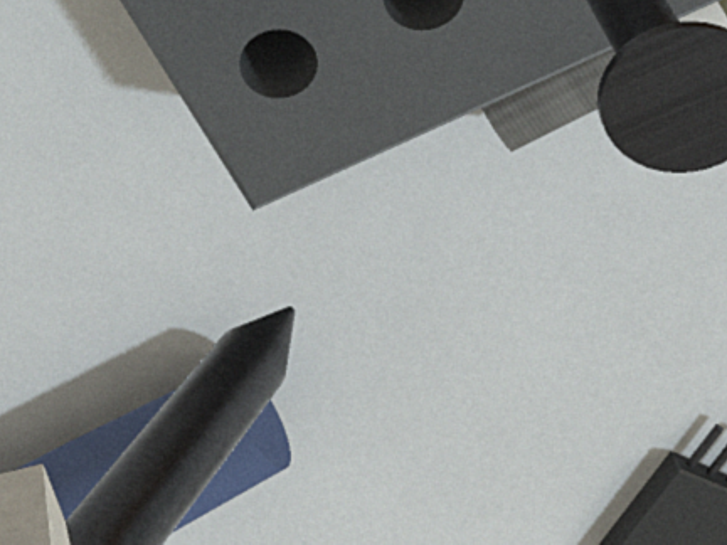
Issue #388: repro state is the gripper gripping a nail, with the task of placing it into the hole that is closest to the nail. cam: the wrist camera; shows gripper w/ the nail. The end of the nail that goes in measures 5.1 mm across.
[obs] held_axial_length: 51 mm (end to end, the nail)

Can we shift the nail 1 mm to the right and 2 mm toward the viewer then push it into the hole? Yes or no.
No. Tilt the nail's back end 23° to the right and 8° away from the viewer, pivoting on its leading end. Then make that move, and push it straight in.
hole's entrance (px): (278, 64)
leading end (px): (290, 310)
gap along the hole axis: 36 mm
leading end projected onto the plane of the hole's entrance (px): (268, 84)
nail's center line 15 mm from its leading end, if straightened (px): (303, 447)
